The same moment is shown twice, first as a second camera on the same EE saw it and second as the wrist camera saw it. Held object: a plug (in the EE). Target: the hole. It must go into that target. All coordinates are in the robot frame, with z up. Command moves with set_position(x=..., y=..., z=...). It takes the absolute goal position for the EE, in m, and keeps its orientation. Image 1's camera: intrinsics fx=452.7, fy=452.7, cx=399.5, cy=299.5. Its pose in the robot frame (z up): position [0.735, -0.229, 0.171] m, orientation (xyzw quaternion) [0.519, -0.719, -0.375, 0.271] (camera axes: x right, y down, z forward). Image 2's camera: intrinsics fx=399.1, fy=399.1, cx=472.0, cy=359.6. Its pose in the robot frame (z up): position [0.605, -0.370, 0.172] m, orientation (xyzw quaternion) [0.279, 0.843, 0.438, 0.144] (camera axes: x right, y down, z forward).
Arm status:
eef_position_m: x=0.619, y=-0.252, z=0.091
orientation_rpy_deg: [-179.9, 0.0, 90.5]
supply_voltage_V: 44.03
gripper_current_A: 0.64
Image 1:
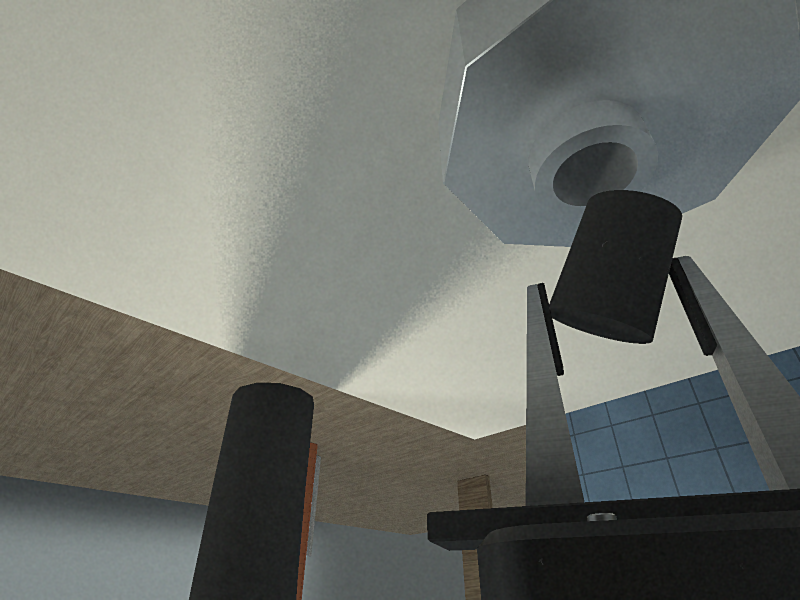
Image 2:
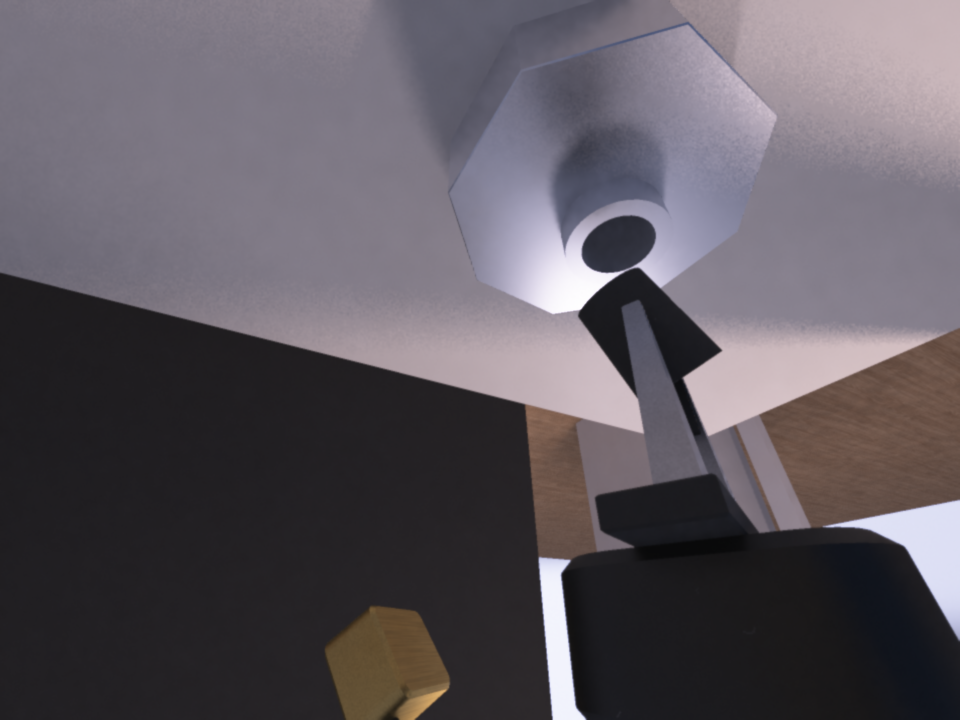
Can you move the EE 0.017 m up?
set_position(x=0.619, y=-0.252, z=0.108)

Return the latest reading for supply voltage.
44.03 V

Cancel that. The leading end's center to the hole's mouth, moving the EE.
set_position(x=0.612, y=-0.247, z=0.066)
